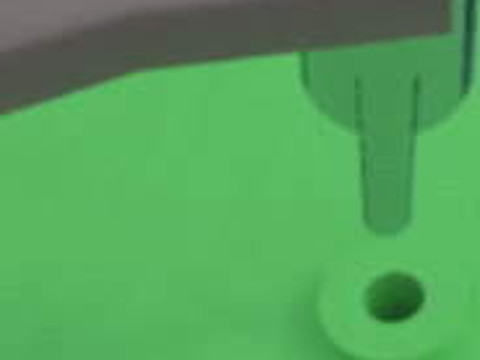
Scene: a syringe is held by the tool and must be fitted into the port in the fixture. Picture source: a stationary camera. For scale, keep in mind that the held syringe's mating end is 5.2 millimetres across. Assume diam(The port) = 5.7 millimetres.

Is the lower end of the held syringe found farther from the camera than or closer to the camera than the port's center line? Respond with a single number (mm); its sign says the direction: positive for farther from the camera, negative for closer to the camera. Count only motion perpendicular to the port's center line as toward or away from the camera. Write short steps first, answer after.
Tip at (386, 216), port at (394, 297)
Gap along the axis ≈ 10.0 mm
Pushed straight in, it lands at (399, 280)
Its miss has a component of 15.5 px farther from the camera
Scale that way ≈ 9.09 px/mm
Offset = 15.5 / 9.09 = 1.7 mm
So: +1.7
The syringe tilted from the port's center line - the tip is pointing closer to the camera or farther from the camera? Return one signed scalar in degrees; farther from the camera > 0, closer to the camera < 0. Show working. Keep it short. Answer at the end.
Tip at (386, 216)
20 mm back along its center line: (387, 92)
If it were straight, that would be at (358, 75)
The difference has a component of 20.8 px closer to the camera
At about 9.5 px/mm, that's 20.8 / 9.5 = 2.2 mm
Its rear end leans asin(2.2 / 20) = 6° that way, so its tip points farther from the camera
So: +6
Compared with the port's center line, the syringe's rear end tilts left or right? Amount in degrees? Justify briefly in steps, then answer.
Tip at (386, 216)
20 mm back along its center line: (387, 92)
If it were straight, that would be at (358, 75)
The difference has a component of 24.8 px right
At about 12.18 px/mm, that's 24.8 / 12.18 = 2.0 mm
Its rear end leans asin(2.0 / 20) = 6° that way, so its tip points left
So: Right, 6 deg
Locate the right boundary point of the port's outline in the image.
(424, 291)
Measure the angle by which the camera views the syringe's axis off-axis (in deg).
31 deg
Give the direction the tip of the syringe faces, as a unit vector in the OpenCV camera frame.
[-0.07, 0.50, 0.86]
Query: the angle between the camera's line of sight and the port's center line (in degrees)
35 deg
